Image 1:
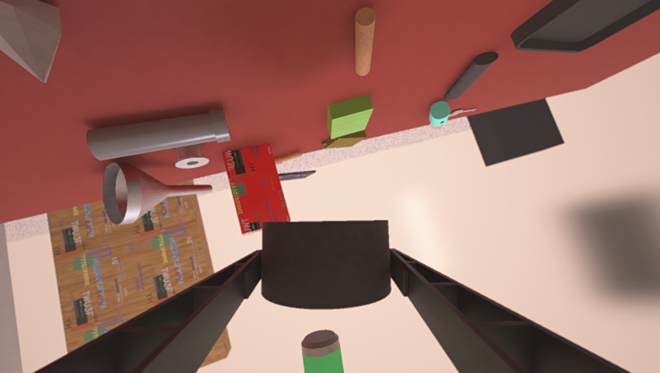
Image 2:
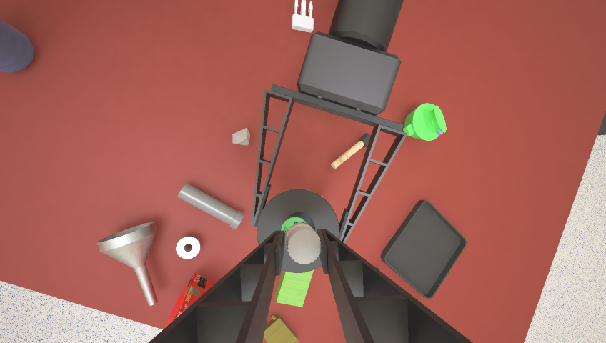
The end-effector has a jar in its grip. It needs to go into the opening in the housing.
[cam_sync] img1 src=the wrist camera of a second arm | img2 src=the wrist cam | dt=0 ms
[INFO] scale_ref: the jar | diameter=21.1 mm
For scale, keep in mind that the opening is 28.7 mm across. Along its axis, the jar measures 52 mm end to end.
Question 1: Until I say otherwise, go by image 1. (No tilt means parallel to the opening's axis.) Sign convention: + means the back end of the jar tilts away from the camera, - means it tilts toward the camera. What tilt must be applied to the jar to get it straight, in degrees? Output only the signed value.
+2

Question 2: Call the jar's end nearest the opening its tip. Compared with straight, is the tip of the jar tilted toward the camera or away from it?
The tip is tilted 2° away from the camera.

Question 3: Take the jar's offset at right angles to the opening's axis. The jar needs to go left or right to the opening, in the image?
Right

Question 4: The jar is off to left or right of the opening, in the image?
Left

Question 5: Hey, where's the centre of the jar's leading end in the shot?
(319, 335)

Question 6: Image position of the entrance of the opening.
(326, 289)

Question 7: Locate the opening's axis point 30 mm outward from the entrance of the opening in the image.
(327, 345)

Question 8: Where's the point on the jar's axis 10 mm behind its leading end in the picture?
(322, 355)

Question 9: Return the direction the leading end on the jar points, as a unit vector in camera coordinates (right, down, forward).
[-0.15, -0.98, 0.16]

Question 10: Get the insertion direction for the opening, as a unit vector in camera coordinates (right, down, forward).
[-0.02, -0.99, 0.13]

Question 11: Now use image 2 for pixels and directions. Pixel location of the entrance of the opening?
(298, 228)

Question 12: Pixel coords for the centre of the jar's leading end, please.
(294, 229)

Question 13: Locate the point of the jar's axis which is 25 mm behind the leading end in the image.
(298, 236)

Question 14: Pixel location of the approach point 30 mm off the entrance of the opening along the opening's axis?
(298, 235)

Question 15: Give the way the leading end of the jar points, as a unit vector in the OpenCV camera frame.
[-0.15, 0.05, 0.99]

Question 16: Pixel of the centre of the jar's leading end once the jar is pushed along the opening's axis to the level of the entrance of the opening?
(294, 224)

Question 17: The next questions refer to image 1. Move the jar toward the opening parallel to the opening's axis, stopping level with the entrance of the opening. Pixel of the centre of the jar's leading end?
(318, 290)

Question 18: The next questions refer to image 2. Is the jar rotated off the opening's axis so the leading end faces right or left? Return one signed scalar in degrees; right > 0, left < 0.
-8

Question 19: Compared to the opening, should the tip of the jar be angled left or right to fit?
Right.
